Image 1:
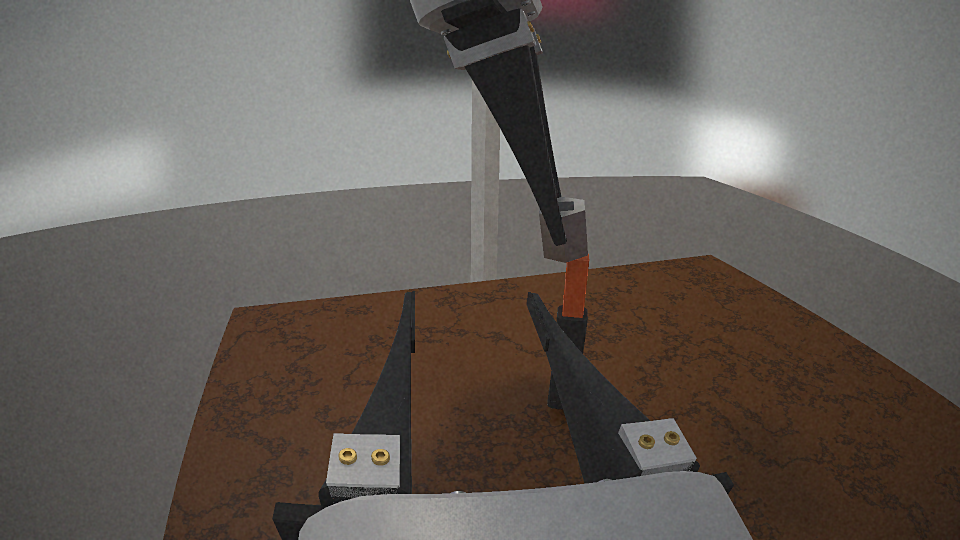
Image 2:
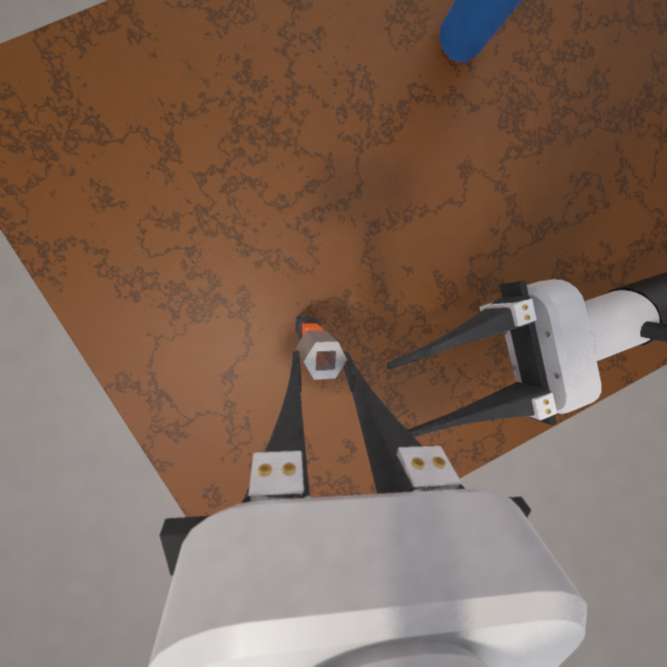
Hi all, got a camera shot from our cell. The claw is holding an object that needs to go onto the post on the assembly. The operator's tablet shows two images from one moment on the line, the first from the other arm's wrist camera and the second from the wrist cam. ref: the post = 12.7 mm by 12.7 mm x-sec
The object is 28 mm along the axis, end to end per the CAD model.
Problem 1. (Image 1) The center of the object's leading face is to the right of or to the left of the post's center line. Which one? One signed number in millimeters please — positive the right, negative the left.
-7.3
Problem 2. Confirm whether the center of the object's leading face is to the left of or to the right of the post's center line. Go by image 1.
left
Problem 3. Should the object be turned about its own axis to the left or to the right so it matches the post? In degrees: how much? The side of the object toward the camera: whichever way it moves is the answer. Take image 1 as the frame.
0 deg
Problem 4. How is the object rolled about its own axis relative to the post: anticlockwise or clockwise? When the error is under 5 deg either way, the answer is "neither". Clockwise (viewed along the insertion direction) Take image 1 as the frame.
neither
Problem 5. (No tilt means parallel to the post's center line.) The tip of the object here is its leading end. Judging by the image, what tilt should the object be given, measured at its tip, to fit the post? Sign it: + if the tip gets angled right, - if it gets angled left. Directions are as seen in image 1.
-8°
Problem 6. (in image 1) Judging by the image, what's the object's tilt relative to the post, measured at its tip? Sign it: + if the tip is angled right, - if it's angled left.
8°
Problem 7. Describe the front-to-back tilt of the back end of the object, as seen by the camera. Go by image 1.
Leaning toward the camera
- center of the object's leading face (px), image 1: [566, 250]
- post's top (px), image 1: [578, 256]
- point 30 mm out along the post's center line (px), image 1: [582, 206]
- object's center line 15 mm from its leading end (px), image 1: [564, 227]
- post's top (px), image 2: [314, 336]
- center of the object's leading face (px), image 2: [315, 347]
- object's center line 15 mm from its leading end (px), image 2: [320, 354]
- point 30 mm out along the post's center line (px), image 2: [318, 342]
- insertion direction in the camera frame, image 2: [-0.13, -0.12, 0.98]
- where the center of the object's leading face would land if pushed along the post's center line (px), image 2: [314, 346]
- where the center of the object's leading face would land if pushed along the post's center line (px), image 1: [565, 255]
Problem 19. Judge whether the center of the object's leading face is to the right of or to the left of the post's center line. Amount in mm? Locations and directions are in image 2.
0.4 mm right
